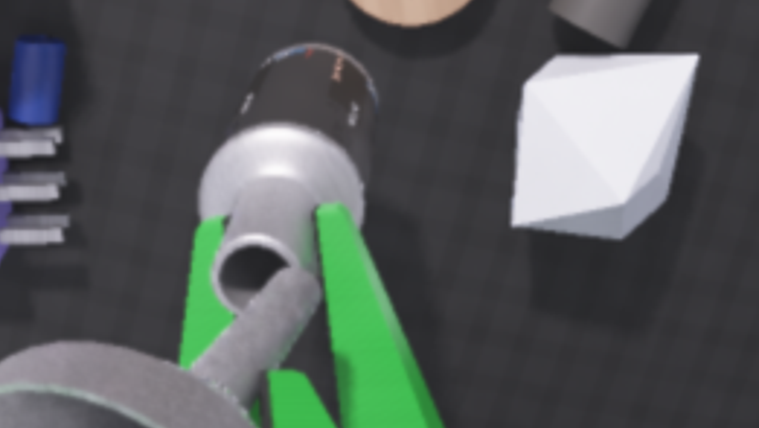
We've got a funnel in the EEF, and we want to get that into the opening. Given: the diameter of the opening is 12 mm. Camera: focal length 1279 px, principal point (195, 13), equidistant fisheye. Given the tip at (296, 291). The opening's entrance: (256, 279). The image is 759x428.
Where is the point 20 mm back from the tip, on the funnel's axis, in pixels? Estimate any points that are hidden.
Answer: (253, 346)

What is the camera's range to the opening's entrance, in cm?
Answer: 20.2 cm

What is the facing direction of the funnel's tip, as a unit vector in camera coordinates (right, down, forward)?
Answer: [0.37, -0.20, 0.91]

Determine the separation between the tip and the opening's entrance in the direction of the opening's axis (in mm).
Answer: 3.2

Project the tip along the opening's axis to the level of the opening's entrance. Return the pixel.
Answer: (298, 282)

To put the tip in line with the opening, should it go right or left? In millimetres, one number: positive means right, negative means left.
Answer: -6.4

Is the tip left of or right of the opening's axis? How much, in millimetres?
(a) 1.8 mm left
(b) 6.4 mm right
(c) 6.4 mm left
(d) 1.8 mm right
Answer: b
